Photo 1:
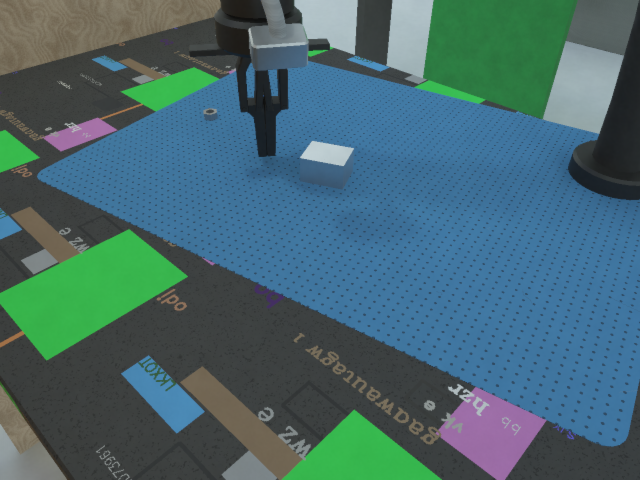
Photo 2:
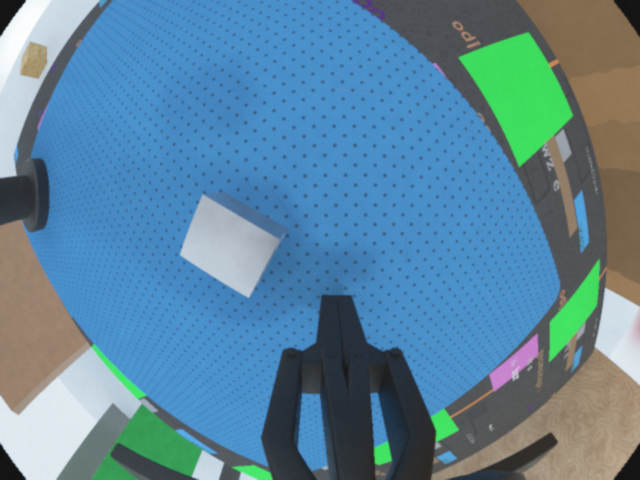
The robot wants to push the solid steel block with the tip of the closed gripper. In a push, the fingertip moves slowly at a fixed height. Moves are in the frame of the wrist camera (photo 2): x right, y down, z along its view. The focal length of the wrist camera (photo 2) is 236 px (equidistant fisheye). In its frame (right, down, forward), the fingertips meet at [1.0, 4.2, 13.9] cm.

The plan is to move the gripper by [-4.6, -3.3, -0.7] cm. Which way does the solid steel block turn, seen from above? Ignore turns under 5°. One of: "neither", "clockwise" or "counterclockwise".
neither

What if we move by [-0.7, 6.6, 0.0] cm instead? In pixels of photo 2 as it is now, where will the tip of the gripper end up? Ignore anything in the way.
[324, 395]

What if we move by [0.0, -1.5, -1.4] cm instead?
[337, 288]

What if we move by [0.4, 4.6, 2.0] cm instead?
[338, 358]
